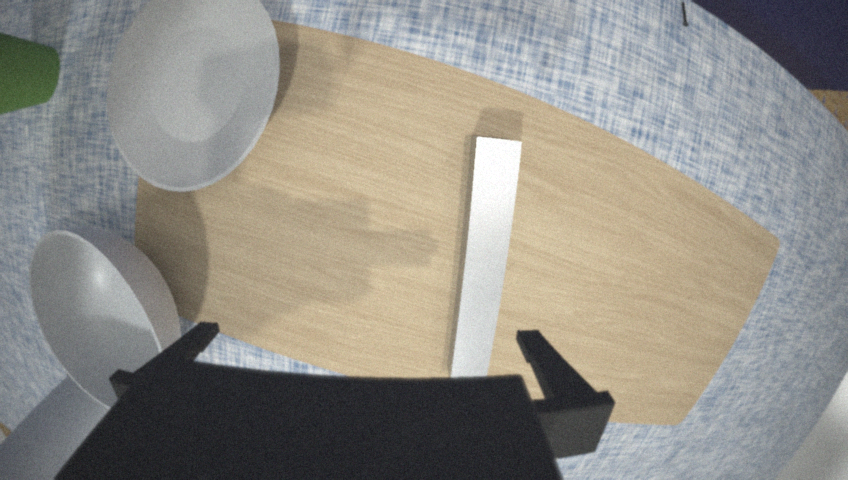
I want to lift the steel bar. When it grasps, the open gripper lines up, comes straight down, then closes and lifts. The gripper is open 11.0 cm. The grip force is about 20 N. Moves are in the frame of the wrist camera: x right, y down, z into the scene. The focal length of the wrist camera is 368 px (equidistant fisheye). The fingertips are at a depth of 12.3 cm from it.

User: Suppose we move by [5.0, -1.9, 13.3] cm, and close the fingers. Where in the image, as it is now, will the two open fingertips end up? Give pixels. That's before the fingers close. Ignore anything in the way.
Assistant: [385, 260] and [538, 260]

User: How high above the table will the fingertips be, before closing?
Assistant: 0.6 cm

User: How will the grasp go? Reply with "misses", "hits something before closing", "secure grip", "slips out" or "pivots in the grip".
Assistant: secure grip
